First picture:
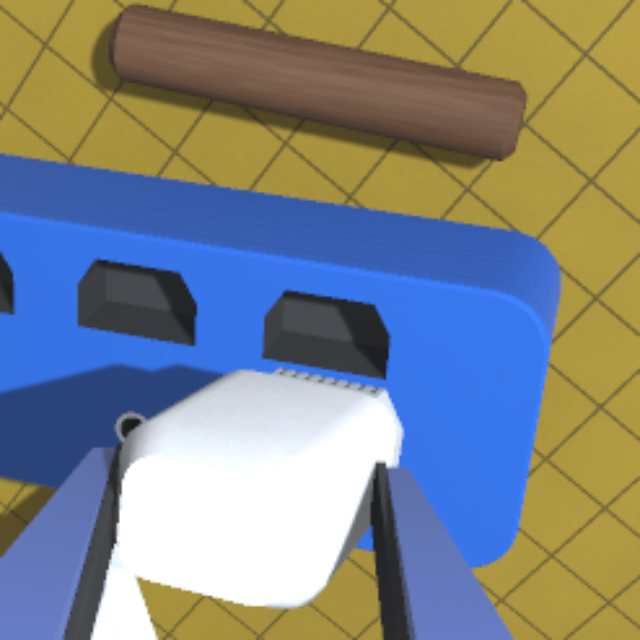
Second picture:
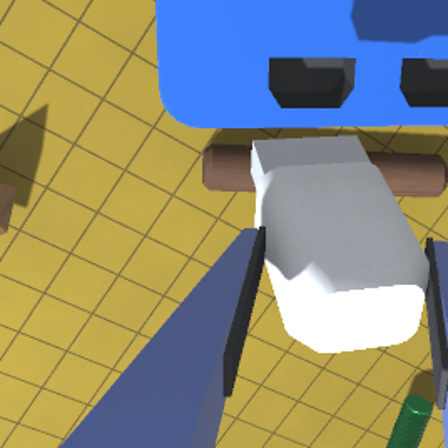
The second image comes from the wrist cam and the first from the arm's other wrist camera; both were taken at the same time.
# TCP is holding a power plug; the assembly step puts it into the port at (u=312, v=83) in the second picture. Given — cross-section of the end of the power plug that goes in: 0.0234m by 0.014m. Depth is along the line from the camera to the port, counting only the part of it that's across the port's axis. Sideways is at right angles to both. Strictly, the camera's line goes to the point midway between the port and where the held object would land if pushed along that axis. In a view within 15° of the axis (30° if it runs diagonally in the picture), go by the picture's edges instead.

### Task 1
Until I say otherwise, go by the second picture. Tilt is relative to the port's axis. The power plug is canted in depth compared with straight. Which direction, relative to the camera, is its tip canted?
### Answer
Toward the camera

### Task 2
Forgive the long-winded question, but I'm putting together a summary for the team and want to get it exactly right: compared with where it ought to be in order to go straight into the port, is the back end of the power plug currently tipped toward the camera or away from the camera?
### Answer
Away

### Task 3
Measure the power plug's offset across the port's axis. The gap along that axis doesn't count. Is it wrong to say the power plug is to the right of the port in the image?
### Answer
Yes

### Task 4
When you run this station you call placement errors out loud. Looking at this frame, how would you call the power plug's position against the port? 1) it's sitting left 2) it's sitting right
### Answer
1

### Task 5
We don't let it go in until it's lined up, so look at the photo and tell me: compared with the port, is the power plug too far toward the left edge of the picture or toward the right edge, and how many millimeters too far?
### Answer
Toward the left edge, 11.3 mm
